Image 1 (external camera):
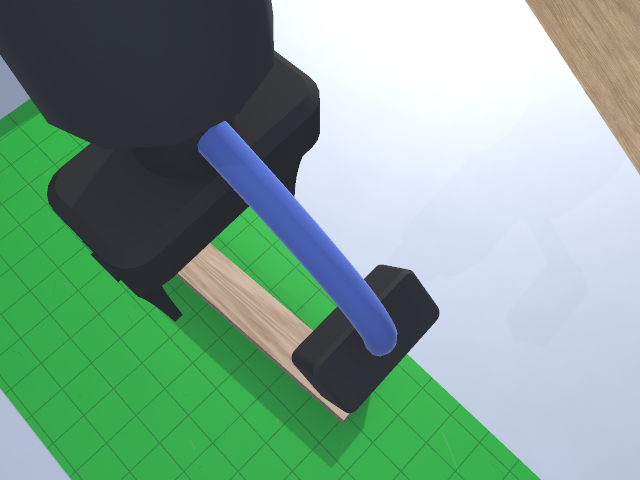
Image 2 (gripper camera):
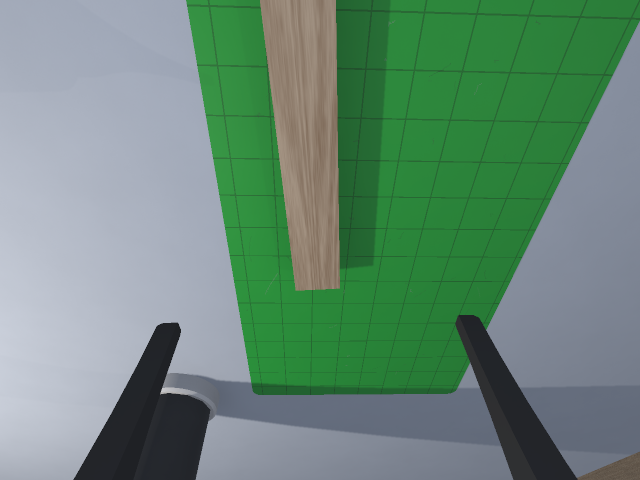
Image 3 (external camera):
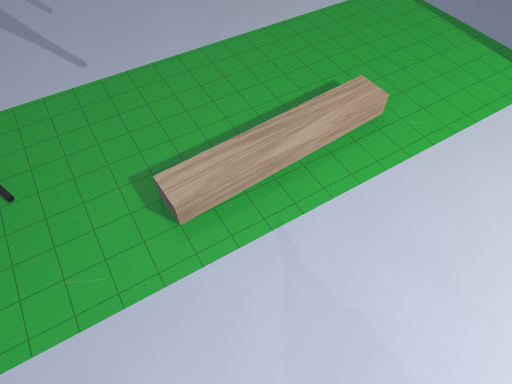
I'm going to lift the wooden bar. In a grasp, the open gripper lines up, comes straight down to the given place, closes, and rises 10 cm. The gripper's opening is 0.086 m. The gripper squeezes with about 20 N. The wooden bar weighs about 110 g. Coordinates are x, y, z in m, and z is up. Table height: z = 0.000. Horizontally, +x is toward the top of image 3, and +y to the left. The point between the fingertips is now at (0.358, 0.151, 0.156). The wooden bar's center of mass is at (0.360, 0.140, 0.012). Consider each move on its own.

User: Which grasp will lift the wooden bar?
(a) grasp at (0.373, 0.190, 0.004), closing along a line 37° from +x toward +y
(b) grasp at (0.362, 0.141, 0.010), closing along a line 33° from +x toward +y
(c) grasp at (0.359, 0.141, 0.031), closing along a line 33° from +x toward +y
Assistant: (b)
